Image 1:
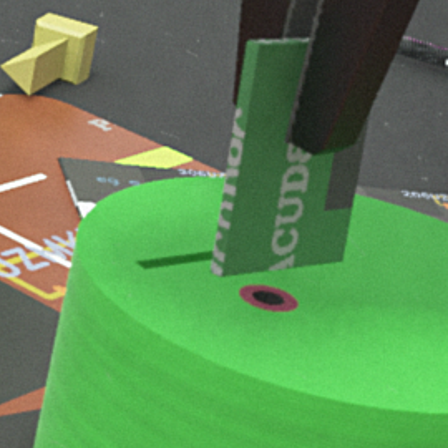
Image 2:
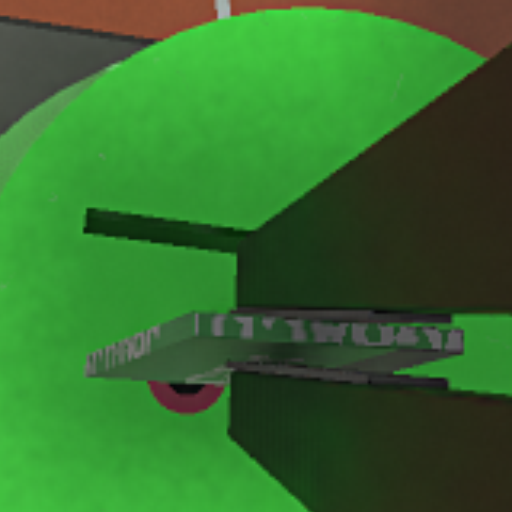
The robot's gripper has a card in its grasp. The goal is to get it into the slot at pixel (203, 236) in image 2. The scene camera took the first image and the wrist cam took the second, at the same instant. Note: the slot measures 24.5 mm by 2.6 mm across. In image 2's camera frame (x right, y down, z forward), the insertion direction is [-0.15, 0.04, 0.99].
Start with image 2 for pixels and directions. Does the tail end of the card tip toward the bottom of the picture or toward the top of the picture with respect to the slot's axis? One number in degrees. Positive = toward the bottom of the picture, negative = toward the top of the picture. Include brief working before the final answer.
Leading end at (203, 373)
30 mm back along its center line: (321, 335)
If it were straight, that would be at (299, 385)
The difference has a component of 49.9 px toward the top of the picture
At about 12.0 px/mm, that's 49.9 / 12.0 = 4.2 mm
Its tail end leans asin(4.2 / 30) = 8° that way, so its leading end points toward the bottom of the picture
Answer: -8
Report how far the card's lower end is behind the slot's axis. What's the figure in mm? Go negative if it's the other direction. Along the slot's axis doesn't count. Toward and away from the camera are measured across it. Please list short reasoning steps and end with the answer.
Image 2: leading end at (203, 373), slot at (203, 236)
Image 1: leading end at (277, 267), slot at (206, 255)
Let g be the gap along the axis, d the offset away from image 2's camera, and s the offset downward in image 2
s ≈ 13.5 mm
In image 2 it looks -1.6 mm out along the axis: 0.27 g + 0.96 d - 0.12 s = -1.6
In image 1 it looks 0.6 mm out along the axis: 0.92 g + 0.31 d - 0.25 s = 0.6
Solving: g = 4.8 mm, d = -1.3 mm
Answer: -1.3
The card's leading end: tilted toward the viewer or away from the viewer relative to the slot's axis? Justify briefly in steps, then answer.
If it were straight, the card would be seen about 15° from end-on
It's seen about 20° from end-on
Its tail end leans 20 - 15 = 5° away from the viewer, so its leading end points toward the viewer
Answer: Toward
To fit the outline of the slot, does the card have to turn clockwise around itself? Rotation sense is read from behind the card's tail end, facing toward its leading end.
Yes
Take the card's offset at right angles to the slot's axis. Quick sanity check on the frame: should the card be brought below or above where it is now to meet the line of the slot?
Above
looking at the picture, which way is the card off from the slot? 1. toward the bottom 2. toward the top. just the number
1
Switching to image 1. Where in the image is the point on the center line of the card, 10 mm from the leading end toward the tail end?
(289, 198)
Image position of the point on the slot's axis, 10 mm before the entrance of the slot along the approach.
(221, 193)
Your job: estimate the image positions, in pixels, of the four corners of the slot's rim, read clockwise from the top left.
(133, 261), (265, 243), (276, 250), (144, 269)
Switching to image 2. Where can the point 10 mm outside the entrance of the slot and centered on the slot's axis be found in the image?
(231, 233)
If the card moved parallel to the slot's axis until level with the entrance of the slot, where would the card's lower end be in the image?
(191, 372)
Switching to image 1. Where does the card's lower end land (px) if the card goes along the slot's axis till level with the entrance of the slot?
(270, 297)
